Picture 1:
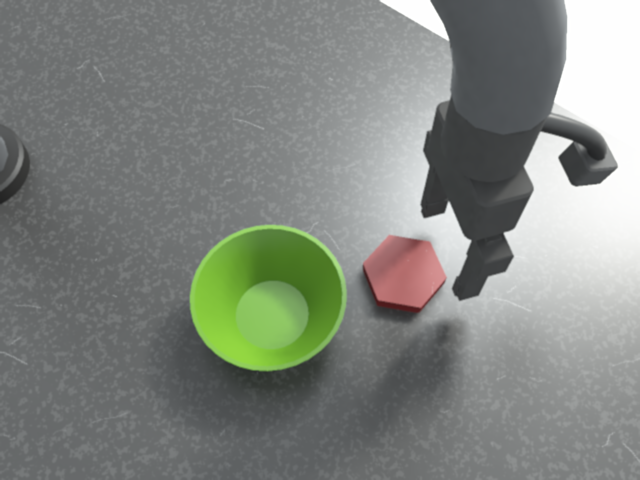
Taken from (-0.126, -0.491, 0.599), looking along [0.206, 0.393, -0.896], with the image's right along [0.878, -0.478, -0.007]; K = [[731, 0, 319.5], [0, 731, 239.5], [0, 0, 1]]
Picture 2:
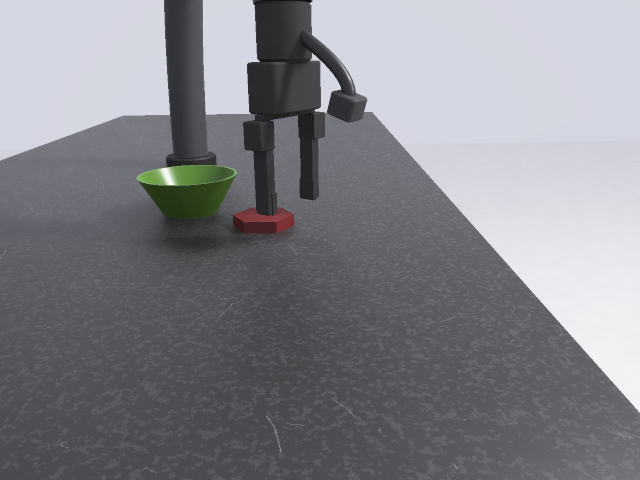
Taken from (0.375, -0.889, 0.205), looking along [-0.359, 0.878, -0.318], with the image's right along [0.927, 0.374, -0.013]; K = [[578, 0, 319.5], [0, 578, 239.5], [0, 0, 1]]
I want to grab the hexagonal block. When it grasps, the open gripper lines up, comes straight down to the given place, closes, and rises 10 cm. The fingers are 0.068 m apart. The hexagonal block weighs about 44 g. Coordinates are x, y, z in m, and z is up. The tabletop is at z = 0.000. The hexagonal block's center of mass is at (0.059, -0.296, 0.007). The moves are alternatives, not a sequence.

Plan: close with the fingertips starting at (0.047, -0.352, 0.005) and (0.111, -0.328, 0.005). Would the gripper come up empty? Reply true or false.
true

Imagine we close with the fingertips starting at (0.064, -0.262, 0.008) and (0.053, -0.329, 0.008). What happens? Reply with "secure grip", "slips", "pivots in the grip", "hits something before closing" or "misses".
hits something before closing
